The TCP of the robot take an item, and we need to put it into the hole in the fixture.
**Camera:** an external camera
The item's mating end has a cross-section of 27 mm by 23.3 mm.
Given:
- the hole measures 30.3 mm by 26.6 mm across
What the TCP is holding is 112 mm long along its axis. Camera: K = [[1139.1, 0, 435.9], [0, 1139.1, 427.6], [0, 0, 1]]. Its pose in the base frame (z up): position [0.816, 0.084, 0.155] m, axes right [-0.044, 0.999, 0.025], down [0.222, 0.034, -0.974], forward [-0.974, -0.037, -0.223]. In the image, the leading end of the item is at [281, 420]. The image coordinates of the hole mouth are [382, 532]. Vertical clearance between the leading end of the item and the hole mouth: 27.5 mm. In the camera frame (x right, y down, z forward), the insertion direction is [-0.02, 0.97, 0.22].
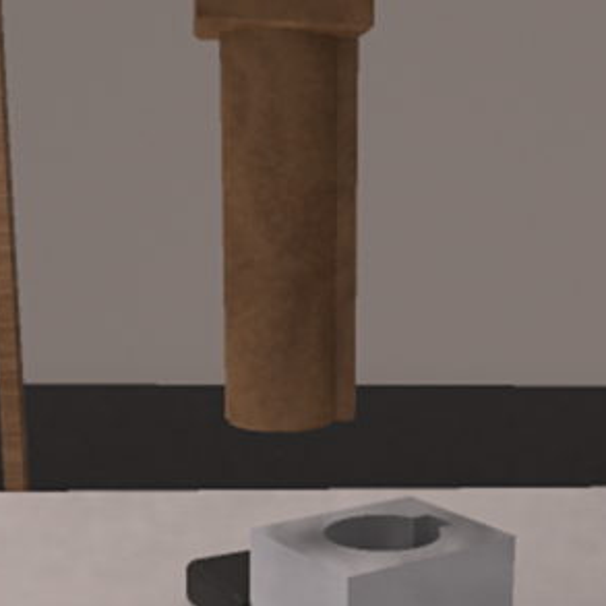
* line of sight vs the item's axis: 77°
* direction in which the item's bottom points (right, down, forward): [-0.02, 0.97, 0.22]
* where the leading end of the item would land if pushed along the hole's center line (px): [282, 543]
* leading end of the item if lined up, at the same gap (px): [384, 413]
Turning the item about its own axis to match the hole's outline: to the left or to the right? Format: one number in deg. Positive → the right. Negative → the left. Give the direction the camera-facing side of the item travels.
27
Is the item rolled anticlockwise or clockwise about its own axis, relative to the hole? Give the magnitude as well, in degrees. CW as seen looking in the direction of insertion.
27° clockwise
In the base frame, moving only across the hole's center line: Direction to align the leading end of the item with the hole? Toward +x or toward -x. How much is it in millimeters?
10.2 mm -x
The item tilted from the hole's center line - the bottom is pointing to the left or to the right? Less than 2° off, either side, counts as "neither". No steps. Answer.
neither
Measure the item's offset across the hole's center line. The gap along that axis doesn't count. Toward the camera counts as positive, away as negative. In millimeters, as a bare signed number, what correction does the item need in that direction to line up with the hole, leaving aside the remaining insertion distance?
-7.3
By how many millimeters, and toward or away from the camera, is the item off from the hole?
7.3 mm toward the camera.
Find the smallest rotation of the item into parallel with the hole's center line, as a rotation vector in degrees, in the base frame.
[0, 0, 0]
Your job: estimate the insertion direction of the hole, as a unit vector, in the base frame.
[0.00, 0.00, -1.00]
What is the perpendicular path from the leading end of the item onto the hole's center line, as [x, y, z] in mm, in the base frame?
[-10.2, 21.1, 0.0]
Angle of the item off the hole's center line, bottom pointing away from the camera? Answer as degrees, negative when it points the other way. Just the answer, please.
0
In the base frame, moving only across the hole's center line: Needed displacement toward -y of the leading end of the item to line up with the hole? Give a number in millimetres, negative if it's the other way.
-21.1
